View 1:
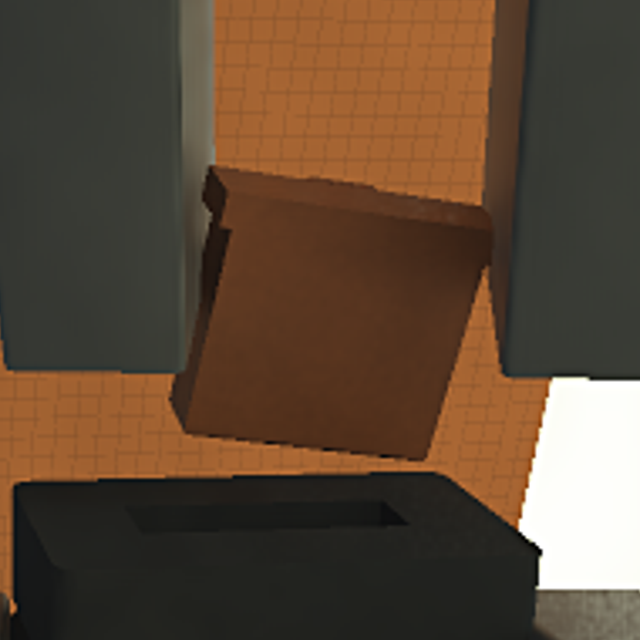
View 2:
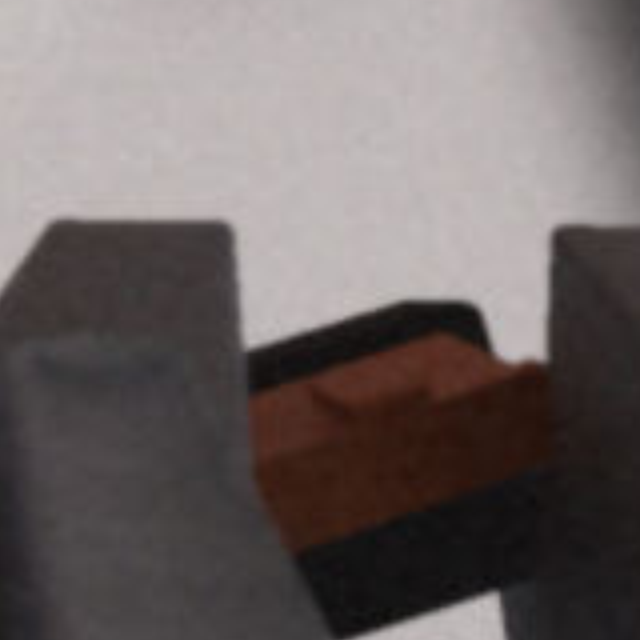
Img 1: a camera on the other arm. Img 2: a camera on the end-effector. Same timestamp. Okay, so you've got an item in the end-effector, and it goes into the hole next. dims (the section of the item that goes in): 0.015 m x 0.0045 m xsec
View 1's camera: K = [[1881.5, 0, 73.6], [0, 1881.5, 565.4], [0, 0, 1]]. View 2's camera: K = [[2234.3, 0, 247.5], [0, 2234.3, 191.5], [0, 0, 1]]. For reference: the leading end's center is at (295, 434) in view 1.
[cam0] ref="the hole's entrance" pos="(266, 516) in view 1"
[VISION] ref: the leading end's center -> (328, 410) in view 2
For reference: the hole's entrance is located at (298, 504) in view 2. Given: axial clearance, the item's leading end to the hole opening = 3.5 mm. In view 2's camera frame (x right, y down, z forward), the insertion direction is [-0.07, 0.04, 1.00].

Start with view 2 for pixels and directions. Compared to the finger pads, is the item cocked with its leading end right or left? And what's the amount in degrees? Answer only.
Left, 13°
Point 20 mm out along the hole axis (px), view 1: (287, 161)
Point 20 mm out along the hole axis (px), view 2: (334, 544)
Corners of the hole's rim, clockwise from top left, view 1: (123, 506), (381, 499), (411, 525), (142, 533)
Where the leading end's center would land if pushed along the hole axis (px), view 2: (322, 407)
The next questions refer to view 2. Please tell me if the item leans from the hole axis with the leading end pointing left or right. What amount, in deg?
Left, 10°
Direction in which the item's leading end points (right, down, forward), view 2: [-0.25, -0.08, 0.97]
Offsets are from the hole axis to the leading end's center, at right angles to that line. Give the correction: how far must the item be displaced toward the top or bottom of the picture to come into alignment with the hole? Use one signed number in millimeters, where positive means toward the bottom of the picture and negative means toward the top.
+5.6 mm
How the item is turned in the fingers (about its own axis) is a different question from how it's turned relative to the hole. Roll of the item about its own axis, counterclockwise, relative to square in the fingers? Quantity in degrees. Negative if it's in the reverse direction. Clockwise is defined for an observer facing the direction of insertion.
17
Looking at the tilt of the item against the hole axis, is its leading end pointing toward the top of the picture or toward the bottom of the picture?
Up
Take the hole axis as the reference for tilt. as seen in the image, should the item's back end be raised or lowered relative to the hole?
it should be raised.
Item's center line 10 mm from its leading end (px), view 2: (382, 444)
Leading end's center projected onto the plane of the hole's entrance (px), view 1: (292, 490)
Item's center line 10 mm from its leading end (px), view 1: (338, 275)
